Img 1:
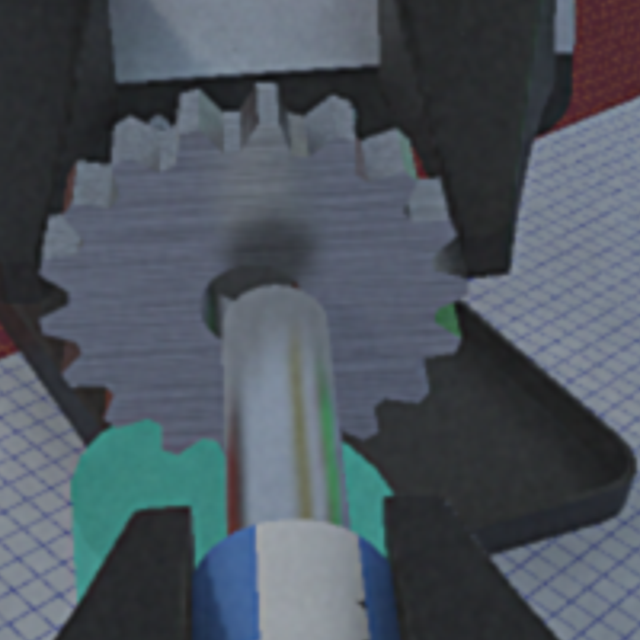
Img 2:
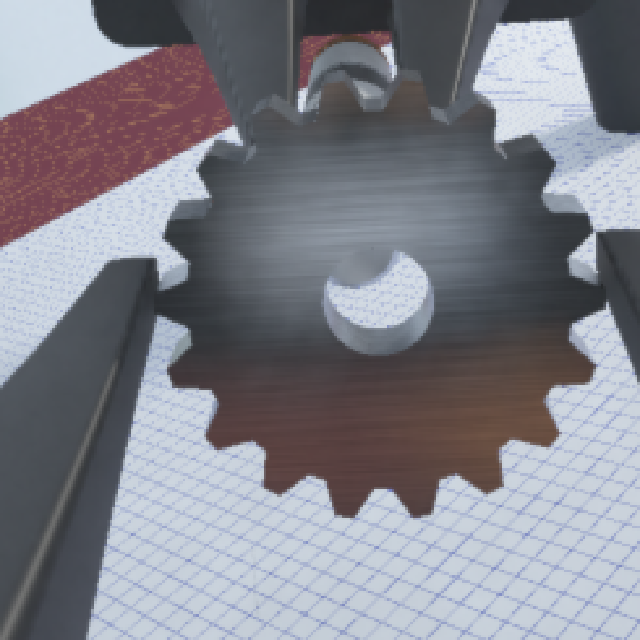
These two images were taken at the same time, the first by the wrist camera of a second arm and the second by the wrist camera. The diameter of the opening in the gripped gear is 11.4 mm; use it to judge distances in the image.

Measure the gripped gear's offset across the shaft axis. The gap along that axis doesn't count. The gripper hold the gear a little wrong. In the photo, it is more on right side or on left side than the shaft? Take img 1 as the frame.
Left side
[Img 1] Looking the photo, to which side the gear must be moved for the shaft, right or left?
Right
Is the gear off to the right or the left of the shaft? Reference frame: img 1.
It's off to the left.
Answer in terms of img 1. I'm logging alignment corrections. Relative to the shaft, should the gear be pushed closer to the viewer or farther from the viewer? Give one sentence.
It should be pushed closer to the viewer.
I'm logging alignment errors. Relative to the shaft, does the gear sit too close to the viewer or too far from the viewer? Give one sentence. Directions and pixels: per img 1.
It sits too far from the viewer.
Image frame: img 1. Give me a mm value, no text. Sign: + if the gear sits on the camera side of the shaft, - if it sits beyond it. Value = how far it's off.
-2.3
